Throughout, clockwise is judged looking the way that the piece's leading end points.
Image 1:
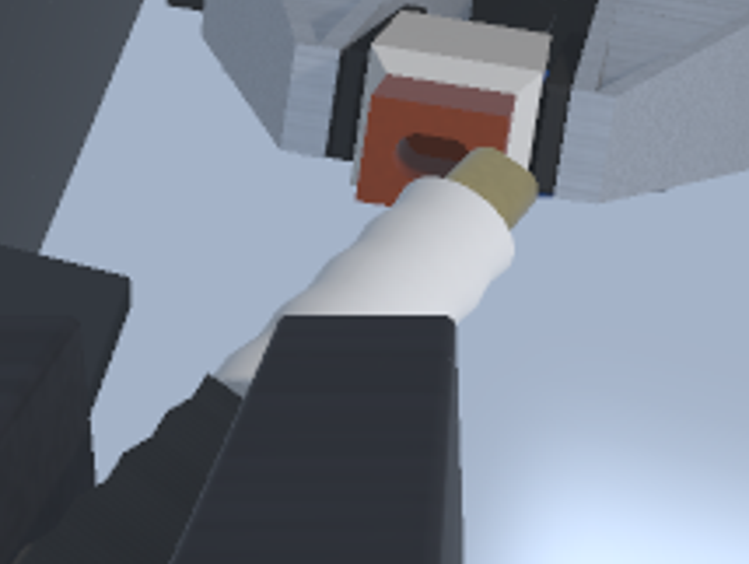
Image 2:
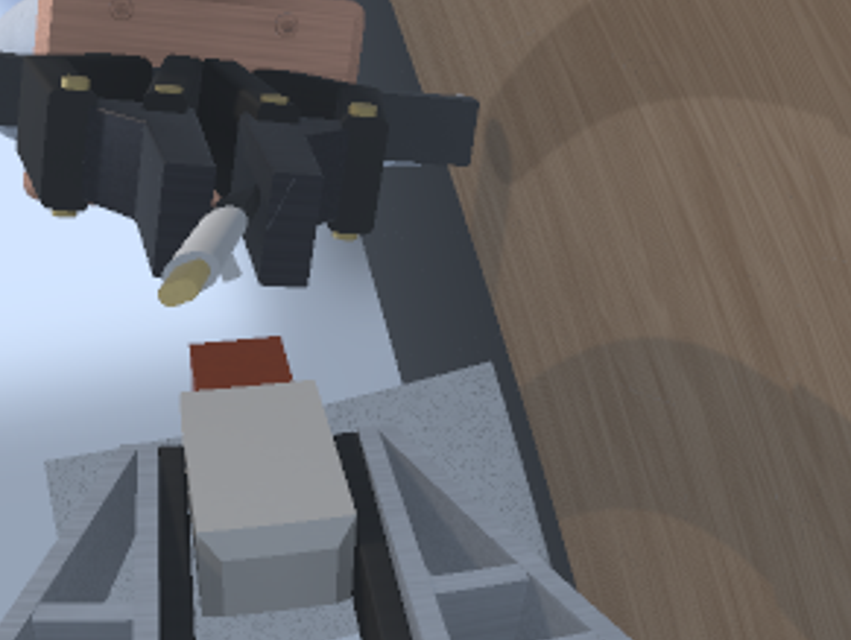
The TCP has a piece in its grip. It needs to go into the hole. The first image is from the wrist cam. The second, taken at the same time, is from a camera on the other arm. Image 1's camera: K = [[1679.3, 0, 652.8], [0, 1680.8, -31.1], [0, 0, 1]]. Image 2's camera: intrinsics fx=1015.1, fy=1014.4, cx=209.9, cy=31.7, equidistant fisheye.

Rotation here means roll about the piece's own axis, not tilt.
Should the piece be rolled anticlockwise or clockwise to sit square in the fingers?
Anticlockwise
